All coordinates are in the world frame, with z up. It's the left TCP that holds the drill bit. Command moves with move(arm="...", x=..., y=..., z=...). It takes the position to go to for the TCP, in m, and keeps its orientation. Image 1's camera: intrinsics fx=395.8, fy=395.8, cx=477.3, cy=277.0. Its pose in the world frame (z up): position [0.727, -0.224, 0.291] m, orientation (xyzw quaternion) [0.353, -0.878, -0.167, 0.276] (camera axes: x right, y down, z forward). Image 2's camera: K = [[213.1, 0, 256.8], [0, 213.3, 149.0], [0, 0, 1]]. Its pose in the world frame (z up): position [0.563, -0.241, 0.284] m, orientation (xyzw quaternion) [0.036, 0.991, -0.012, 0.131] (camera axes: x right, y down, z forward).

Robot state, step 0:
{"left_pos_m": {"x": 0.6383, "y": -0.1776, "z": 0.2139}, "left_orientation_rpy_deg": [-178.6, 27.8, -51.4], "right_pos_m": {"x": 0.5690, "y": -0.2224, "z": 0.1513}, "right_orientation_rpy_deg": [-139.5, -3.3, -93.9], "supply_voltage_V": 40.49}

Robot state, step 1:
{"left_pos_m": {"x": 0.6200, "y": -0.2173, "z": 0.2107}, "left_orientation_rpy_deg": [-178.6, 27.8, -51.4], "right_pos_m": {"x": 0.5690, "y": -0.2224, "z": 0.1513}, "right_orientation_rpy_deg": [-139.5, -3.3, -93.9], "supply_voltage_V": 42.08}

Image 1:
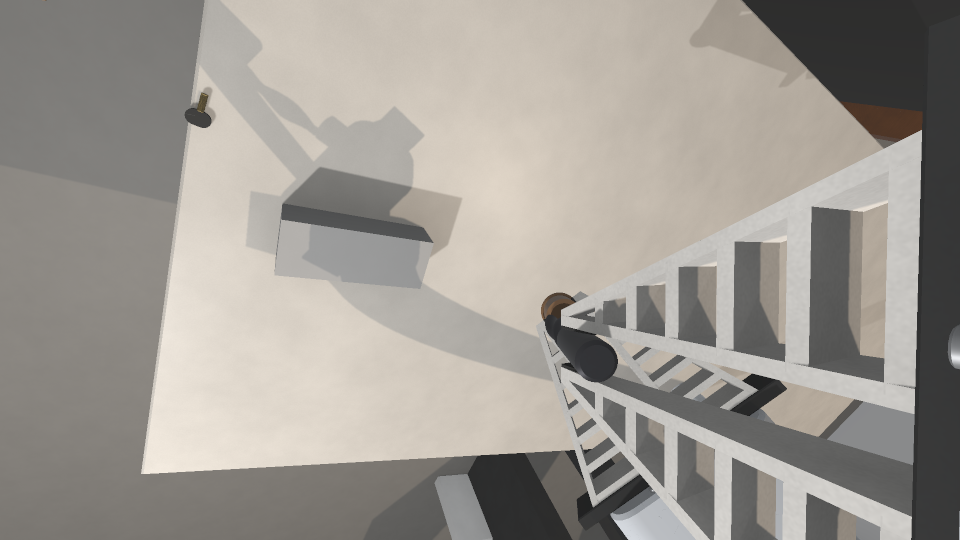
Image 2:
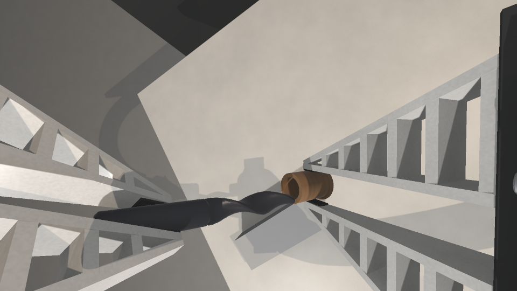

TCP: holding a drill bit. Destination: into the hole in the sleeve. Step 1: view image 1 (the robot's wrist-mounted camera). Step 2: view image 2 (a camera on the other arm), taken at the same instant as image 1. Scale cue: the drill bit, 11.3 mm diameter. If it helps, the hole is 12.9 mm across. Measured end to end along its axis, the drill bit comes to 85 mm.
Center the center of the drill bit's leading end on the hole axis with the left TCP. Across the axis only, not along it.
move(arm="left", x=0.6195, y=-0.2228, z=0.2111)
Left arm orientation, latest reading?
[-178.6, 27.8, -51.4]
